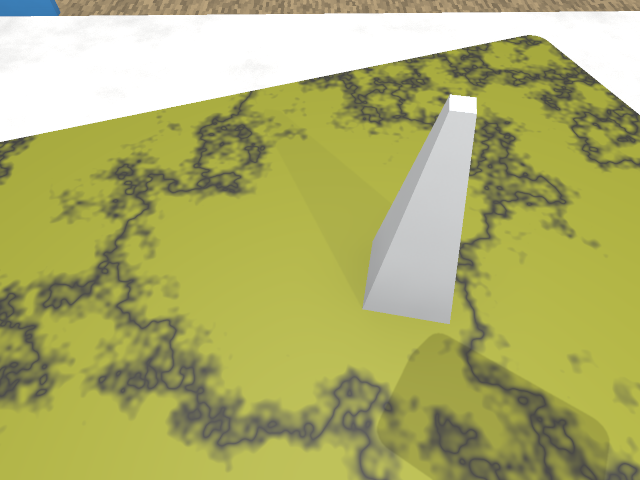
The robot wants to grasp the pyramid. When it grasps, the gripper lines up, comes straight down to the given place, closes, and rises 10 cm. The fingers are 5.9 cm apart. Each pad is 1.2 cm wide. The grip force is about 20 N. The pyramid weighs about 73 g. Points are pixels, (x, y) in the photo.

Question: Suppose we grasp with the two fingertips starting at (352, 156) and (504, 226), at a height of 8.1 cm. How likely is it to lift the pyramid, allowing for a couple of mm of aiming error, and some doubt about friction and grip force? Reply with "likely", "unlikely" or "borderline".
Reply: unlikely
